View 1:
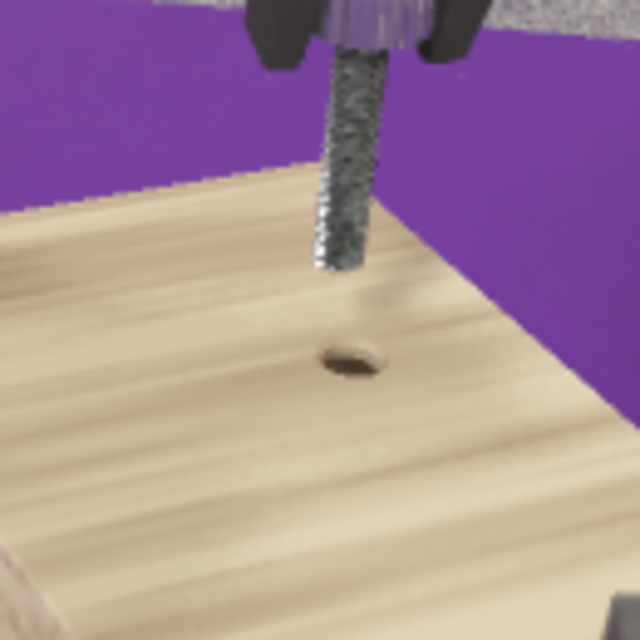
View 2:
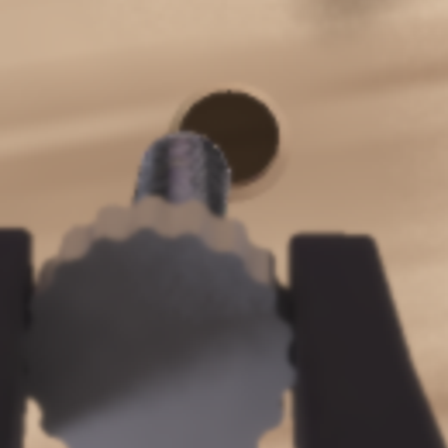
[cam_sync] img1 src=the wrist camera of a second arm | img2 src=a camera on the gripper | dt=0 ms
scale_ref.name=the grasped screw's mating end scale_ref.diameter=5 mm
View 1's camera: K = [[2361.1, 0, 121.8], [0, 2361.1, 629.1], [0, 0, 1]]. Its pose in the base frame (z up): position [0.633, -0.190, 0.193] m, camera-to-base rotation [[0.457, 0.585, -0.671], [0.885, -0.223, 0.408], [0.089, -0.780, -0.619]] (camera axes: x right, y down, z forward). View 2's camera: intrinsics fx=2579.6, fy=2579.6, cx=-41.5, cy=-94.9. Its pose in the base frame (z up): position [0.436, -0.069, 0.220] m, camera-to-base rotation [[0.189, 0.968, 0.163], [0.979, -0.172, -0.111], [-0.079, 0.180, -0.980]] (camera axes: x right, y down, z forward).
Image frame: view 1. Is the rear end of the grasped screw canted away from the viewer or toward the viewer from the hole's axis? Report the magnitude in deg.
1° toward

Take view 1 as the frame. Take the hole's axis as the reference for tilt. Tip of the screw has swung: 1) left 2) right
2
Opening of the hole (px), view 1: [351, 356]
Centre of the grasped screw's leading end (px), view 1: [337, 260]
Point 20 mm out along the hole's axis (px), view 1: [384, 168]
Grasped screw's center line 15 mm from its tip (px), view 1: [354, 113]
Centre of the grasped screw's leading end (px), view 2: [184, 174]
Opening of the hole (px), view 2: [229, 142]
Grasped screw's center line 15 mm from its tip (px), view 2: [171, 261]
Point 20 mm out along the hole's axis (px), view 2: [238, 250]
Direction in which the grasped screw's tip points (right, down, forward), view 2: [0.13, -0.18, 0.98]
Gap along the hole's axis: 10.1 mm
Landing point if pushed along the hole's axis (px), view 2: [183, 124]
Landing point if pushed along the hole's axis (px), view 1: [322, 353]
